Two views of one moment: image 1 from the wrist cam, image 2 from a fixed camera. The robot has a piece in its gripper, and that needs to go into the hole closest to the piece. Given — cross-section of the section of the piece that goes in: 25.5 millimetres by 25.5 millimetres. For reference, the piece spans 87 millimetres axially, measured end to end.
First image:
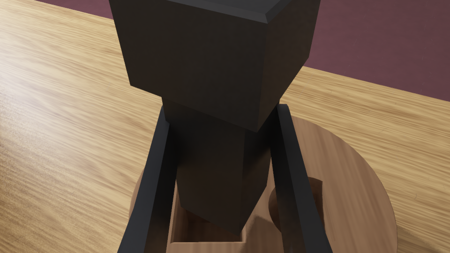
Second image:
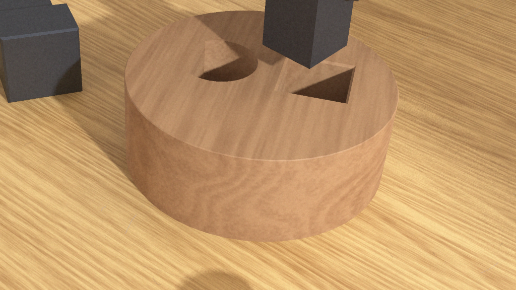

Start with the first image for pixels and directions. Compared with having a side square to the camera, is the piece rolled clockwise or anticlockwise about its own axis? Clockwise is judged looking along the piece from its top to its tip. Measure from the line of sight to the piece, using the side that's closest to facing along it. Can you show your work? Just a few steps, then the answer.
Across its tip, its midline runs from (200, 186) to (250, 210)
Square to the camera, that would run from (196, 197) to (253, 197)
So it's rolled about 29° clockwise
Answer: Clockwise

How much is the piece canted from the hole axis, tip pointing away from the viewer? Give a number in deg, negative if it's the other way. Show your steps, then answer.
Tip at (224, 197)
50 mm back along its center line: (224, 101)
If it were straight, that would be at (222, 106)
The difference has a component of 4.4 px away from the viewer
At about 2.25 px/mm, that's 4.4 / 2.25 = 2.0 mm
Its top leans asin(2.0 / 50) = 2° that way, so its tip points toward the viewer
Answer: -2

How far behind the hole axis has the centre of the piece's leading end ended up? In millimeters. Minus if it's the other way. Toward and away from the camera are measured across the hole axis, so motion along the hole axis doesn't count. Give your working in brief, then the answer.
The first image: tip at (224, 197), hole at (209, 208)
The second image: tip at (304, 47), hole at (316, 77)
Let g be the gap along the axis, d the offset away from the first image's camera, and s the offset to the right in the first image
s ≈ 6.8 mm
In the first image it looks 3.6 mm out along the axis: 0.5 g + 0.87 d - 0.04 s = 3.6
In the second image it looks 12.1 mm out along the axis: 0.85 g - 0.53 d = 12.1
Solving: g = 12.5 mm, d = -2.7 mm
Answer: -2.7

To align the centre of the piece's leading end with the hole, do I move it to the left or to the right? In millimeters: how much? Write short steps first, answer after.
Tip at (224, 197), hole at (209, 208)
Gap along the axis ≈ 12.5 mm
Pushed straight in, it lands at (225, 213)
Its miss has a component of 15.4 px to the right
Scale that way ≈ 2.28 px/mm
Offset = 15.4 / 2.28 = 6.8 mm
Answer: Left, 6.8 mm

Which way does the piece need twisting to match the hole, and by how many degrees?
Counterclockwise, 29°

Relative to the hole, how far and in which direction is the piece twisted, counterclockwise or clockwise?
It's twisted 29° clockwise.

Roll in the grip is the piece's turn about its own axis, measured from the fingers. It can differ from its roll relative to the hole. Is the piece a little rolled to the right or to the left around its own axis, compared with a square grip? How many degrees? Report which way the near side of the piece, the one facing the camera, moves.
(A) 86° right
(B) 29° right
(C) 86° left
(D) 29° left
D

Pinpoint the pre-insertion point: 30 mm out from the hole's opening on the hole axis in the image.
(205, 167)

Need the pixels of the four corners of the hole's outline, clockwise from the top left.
(180, 181), (241, 181), (243, 240), (172, 241)

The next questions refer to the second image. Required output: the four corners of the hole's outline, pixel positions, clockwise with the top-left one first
(288, 55), (353, 66), (345, 102), (276, 89)

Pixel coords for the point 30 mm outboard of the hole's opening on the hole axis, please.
(325, 15)

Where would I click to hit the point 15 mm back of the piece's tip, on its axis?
(308, 16)

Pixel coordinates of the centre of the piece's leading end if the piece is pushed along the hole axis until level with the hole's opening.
(301, 72)
